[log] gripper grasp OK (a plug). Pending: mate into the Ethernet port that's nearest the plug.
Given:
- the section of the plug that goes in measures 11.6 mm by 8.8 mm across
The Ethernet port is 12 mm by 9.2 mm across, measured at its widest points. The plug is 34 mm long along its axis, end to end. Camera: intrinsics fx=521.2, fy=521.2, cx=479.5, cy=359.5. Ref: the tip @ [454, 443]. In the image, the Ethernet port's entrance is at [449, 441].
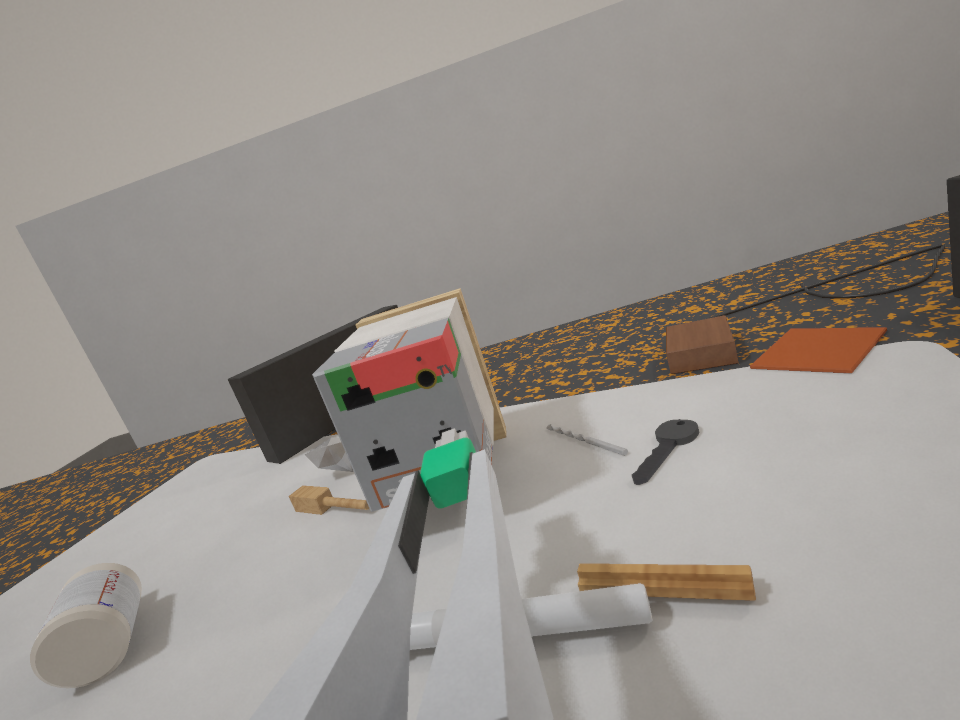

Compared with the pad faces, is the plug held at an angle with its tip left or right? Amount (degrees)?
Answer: left, 3°

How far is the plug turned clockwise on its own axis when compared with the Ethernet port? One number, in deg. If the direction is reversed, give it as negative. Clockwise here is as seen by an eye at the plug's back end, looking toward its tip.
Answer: -4

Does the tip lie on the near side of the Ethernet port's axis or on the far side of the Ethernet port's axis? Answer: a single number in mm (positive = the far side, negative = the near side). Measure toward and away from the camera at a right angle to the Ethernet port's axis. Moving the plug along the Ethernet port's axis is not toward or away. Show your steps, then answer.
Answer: Tip at [454, 443], Ethernet port at [449, 441]
Gap along the axis ≈ 15.6 mm
Pushed straight in, it lands at [456, 425]
Its miss has a component of 16.6 px to the near side
Scale that way ≈ 2.28 px/mm
Offset = 16.6 / 2.28 = 7.3 mm
=> -7.3

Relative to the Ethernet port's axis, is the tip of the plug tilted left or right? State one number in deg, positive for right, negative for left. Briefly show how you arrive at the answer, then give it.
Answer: Tip at [454, 443]
30 mm back along its center line: [451, 481]
If it were straight, that would be at [447, 485]
The difference has a component of 3.2 px right
At about 3.18 px/mm, that's 3.2 / 3.18 = 1.0 mm
Its back end leans asin(1.0 / 30) = 2° that way, so its tip points left
=> -2

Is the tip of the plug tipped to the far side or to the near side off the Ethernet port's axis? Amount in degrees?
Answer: far side, 3°

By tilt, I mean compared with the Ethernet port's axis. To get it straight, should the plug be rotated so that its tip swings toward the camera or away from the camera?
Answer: Toward the camera
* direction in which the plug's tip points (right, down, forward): [-0.02, -0.25, 0.97]
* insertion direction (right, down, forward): [0.02, -0.29, 0.96]
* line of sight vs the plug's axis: 23°
